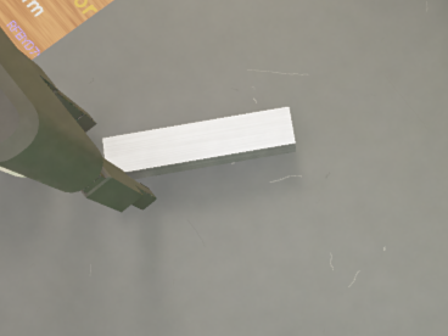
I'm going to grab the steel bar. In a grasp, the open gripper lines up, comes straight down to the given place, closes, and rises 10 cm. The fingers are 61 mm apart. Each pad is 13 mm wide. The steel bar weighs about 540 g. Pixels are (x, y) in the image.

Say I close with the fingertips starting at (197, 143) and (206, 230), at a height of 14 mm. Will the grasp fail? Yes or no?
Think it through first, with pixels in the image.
Way in: a finger hits the steel bar at (186, 140).
Answer: Yes
